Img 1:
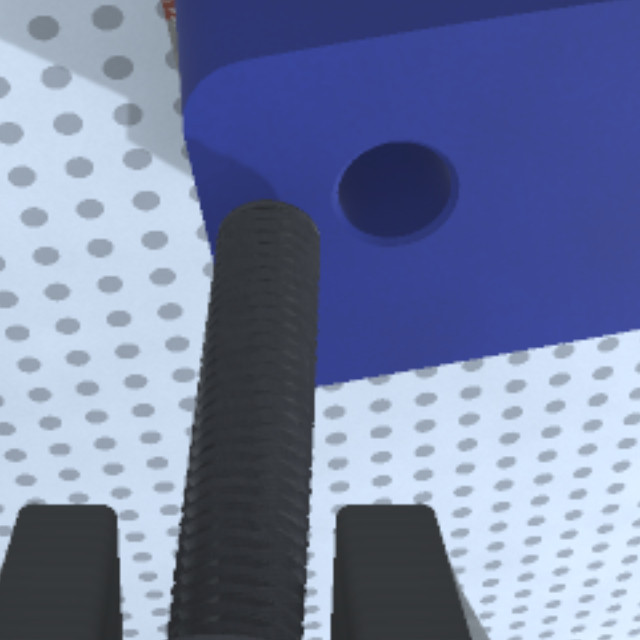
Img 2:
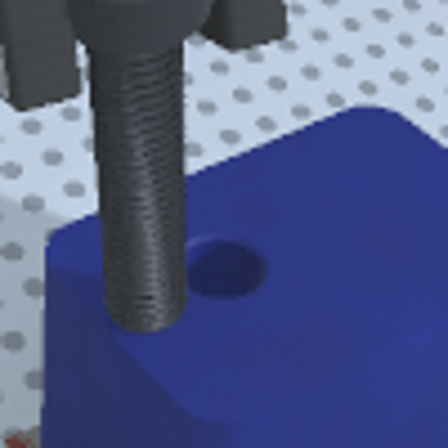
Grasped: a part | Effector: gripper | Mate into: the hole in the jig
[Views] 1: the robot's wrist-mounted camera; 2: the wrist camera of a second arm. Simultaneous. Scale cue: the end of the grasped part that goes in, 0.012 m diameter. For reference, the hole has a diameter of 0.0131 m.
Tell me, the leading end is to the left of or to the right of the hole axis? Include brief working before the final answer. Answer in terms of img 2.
Leading end at (146, 302), hole at (220, 265)
Gap along the axis ≈ 1.4 mm
Pushed straight in, it lands at (145, 309)
Its miss has a component of 70.2 px to the left
Scale that way ≈ 6.78 px/mm
Offset = 70.2 / 6.78 = 10.4 mm
Answer: Left
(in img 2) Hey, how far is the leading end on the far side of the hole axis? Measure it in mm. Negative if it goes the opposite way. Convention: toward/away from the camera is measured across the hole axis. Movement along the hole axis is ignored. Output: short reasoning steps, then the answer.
Img 2: leading end at (146, 302), hole at (220, 265)
Img 1: leading end at (269, 237), hole at (396, 194)
Let g be the gap along the axis, d the offset away from img 2's camera, and s the offset to the right in img 2
s ≈ -10.3 mm
In img 2 it looks -6.6 mm out along the axis: 0.74 g + 0.67 d + 0.02 s = -6.6
In img 1 it looks 0.5 mm out along the axis: 0.57 g - 0.55 d + 0.61 s = 0.5
Solving: g = 1.3 mm, d = -11.0 mm
Answer: -11.0
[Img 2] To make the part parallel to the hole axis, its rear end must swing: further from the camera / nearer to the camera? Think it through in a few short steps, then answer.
If it were straight, the part would be seen about 46° from end-on
It's seen about 37° from end-on
Its rear end leans 46 - 37 = 9° nearer to the camera, so its leading end points further from the camera
Answer: Further
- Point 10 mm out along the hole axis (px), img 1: (411, 245)
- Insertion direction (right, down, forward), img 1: [-0.06, -0.64, 0.77]
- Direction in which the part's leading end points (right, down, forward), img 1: [0.08, -0.71, 0.70]
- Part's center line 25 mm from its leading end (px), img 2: (141, 187)
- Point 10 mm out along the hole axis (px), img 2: (226, 215)
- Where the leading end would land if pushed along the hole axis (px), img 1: (268, 230)
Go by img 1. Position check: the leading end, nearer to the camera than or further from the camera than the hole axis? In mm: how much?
Further, 1.0 mm
